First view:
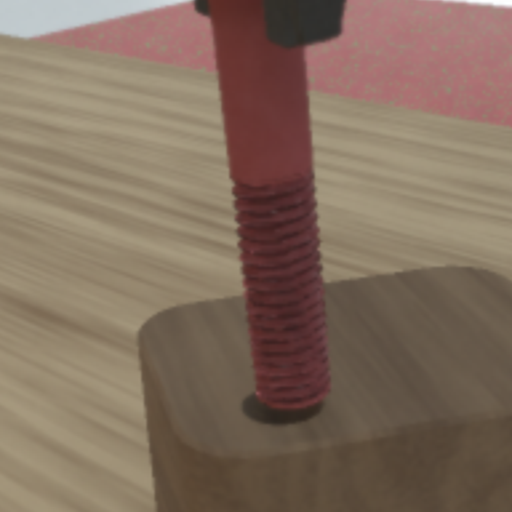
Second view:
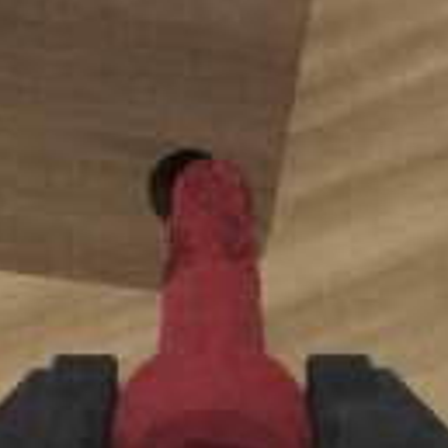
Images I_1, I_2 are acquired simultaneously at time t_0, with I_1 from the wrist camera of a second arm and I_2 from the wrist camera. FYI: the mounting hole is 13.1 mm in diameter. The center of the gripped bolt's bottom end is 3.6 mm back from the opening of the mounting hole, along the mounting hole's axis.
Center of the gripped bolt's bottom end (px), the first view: (293, 391)
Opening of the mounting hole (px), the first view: (282, 404)
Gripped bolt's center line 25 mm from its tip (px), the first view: (278, 235)
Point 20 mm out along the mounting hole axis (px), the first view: (278, 284)
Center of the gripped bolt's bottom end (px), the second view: (211, 193)
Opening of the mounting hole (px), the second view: (190, 190)
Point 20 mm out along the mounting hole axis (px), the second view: (188, 237)
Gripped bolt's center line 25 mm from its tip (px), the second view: (211, 268)
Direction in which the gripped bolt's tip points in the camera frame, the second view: [0.00, -0.35, 0.94]
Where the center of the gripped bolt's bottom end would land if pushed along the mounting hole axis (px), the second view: (211, 186)
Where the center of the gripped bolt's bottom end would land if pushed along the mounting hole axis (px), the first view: (294, 412)

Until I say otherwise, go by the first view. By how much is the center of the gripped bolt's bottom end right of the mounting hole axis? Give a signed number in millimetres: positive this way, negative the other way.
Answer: 2

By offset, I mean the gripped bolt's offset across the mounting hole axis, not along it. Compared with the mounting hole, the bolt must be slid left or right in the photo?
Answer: Left

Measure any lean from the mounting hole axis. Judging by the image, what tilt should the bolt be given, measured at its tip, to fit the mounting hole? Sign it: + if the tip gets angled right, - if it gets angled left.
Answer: -4°

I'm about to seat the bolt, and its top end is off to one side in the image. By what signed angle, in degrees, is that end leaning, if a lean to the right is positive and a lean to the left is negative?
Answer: -4°

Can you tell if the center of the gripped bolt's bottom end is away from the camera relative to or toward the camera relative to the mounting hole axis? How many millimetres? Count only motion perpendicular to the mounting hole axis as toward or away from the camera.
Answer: Toward, 3 mm

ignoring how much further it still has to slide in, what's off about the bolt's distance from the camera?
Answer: it's too close
